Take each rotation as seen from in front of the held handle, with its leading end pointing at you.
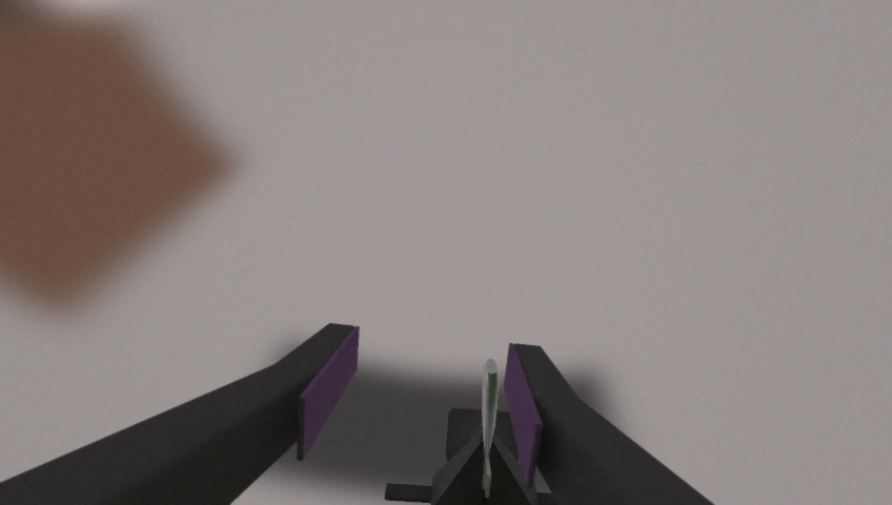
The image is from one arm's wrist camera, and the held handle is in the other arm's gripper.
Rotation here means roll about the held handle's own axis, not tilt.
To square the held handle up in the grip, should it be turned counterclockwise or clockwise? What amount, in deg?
clockwise, 6 degrees
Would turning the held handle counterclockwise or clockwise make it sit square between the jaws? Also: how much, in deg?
clockwise, 6 degrees
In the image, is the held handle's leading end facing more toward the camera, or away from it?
toward
